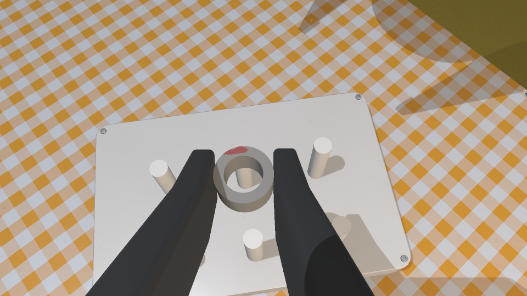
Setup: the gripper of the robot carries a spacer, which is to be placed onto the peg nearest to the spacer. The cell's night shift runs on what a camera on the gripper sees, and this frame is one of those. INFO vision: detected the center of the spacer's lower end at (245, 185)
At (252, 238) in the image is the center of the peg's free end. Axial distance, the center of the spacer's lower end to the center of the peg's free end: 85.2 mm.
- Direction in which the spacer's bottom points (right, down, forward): [0.01, 0.41, 0.91]
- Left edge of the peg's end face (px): (242, 238)
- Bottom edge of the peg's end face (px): (252, 248)
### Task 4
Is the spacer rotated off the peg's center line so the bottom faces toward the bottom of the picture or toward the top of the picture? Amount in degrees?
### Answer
0 deg
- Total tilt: 0 deg
